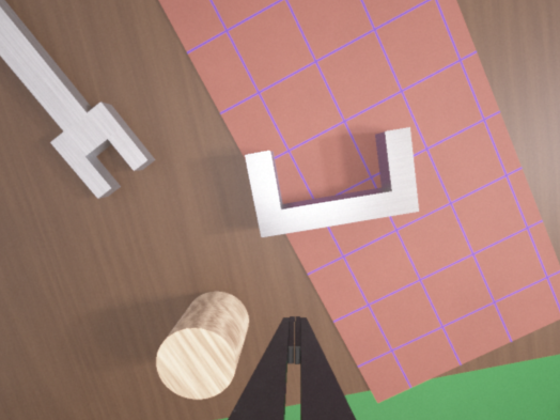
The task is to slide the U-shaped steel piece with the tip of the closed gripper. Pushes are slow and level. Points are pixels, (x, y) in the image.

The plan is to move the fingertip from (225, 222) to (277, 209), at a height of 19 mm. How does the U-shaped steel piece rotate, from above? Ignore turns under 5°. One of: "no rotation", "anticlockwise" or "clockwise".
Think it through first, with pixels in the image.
In the image, it goes mostly right.
The center of mass is at (333, 193).
The push's line passes through the center of mass.
Pushing right, through the center of mass, slides it with almost no turn.
Answer: no rotation
